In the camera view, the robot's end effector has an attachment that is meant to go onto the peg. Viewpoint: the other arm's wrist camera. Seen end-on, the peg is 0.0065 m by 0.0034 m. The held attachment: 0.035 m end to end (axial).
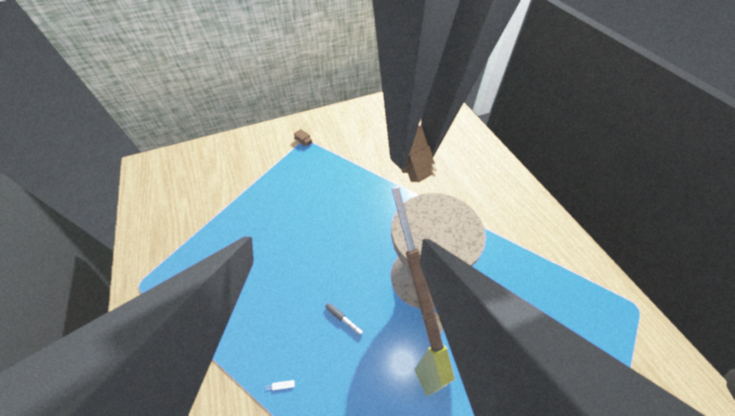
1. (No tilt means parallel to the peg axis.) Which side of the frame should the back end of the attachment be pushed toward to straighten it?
Right

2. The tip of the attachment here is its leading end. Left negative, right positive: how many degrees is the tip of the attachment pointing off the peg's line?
5°

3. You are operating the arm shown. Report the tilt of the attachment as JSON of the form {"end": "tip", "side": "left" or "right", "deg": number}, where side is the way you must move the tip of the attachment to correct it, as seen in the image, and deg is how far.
{"end": "tip", "side": "left", "deg": 5}

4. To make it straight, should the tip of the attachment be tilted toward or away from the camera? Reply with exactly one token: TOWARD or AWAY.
TOWARD

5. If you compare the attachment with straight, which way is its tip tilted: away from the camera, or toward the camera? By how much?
Away from the camera, 7 degrees

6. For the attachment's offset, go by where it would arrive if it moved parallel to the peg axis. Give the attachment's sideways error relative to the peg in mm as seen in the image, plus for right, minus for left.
+19.8 mm
